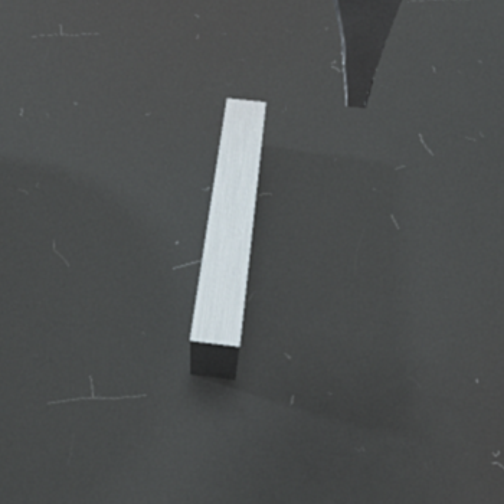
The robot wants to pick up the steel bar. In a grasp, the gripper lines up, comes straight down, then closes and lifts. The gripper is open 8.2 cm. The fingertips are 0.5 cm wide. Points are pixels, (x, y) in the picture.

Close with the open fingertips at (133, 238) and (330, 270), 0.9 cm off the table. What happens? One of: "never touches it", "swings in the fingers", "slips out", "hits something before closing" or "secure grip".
secure grip
